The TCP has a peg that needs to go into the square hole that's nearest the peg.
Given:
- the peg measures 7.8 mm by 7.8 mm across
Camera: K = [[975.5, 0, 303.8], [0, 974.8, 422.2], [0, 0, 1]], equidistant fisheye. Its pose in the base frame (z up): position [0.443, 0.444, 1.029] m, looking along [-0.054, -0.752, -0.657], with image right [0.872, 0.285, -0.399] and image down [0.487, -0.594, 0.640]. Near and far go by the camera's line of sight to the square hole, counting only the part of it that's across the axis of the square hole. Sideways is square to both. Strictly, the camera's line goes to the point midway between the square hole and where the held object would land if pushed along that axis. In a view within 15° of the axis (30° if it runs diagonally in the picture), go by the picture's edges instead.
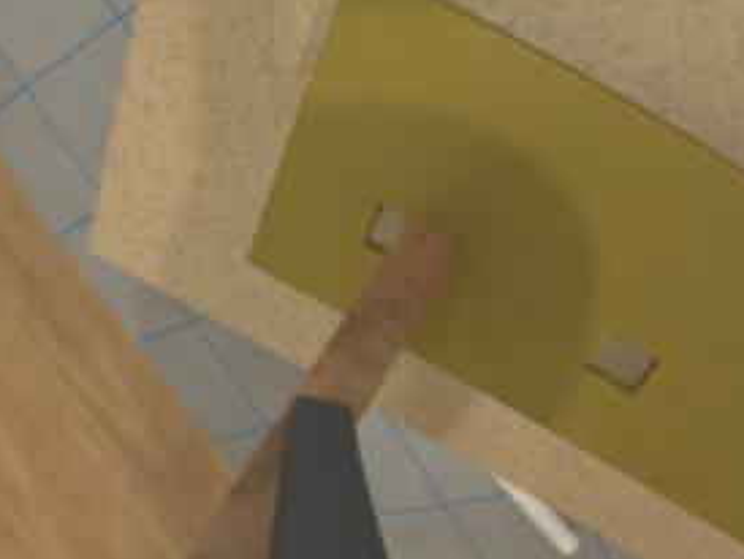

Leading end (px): (429, 245)
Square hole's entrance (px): (397, 239)
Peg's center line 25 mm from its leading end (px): (347, 375)
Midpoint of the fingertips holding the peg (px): (294, 445)
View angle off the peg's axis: 47°
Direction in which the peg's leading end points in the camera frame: [0.47, -0.73, 0.50]

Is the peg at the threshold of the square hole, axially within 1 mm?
Yes
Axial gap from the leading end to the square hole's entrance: 0.8 mm
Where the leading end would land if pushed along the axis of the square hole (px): (431, 242)

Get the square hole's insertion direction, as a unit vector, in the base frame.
[0.00, 0.00, -1.00]

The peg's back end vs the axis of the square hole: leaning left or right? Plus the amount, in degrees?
1° left

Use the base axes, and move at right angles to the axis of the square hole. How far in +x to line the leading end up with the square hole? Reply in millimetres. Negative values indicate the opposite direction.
-4.2

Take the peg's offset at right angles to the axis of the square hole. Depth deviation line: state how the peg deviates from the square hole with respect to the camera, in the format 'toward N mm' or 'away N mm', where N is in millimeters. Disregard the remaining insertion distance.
toward 2.7 mm

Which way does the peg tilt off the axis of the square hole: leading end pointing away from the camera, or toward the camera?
Toward

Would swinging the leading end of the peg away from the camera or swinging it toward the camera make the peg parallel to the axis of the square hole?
Away

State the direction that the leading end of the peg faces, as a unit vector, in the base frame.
[0.02, 0.19, -0.98]
